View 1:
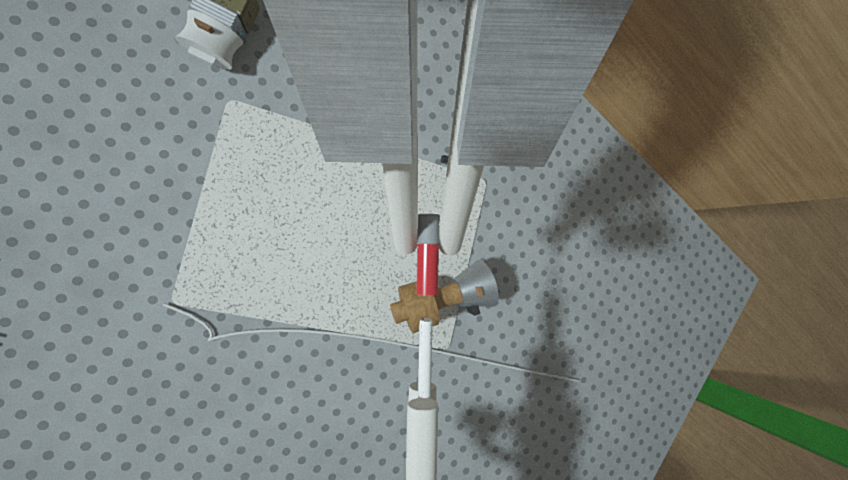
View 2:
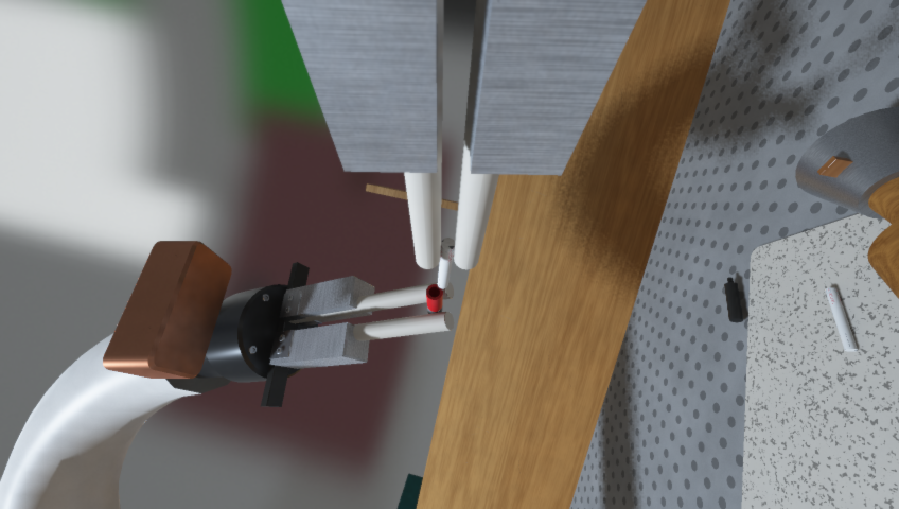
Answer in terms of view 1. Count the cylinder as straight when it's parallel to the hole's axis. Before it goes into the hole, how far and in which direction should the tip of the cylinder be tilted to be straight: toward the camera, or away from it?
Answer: 2.2° away from the camera

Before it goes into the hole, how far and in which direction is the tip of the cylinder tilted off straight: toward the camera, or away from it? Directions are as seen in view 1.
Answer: 2.2° toward the camera

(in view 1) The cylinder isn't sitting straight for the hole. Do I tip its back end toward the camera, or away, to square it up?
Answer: Toward

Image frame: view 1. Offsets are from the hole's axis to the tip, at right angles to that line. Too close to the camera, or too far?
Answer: Too far.

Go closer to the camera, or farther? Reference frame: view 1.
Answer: Closer.
